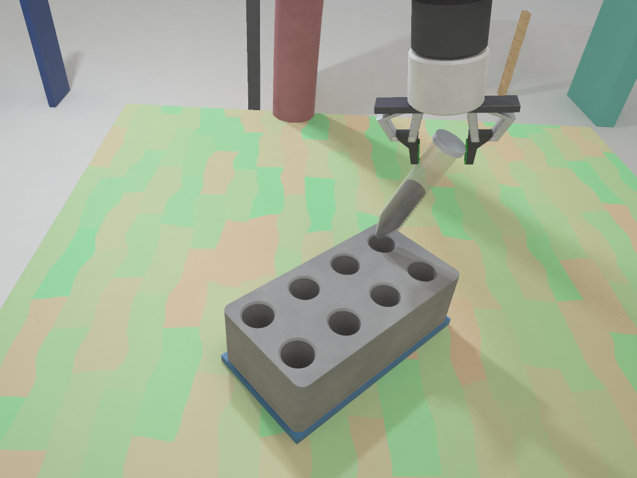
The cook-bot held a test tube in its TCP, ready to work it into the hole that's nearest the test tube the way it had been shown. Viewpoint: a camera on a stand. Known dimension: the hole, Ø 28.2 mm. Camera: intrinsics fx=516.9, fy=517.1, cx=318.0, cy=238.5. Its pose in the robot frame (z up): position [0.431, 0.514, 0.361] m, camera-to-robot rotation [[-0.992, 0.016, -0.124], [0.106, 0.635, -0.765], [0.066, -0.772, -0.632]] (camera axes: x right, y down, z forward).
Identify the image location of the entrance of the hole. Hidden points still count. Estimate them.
(382, 242)
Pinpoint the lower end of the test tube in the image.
(378, 236)
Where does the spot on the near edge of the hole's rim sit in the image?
(380, 251)
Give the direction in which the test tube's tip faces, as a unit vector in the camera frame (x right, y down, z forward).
[-0.42, 0.65, 0.64]
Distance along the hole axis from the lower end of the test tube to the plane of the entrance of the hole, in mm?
9 mm
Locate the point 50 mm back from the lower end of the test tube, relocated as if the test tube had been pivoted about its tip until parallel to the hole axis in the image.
(385, 195)
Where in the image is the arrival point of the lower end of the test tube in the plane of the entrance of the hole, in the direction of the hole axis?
(376, 243)
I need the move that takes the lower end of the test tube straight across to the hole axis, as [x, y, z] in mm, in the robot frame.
[-5.9, -1.2, 0.0]
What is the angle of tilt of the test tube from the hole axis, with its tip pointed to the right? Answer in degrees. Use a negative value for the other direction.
-22
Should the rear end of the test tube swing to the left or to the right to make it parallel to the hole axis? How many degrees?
left, 22°
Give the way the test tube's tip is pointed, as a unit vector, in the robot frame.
[0.35, -0.12, -0.93]
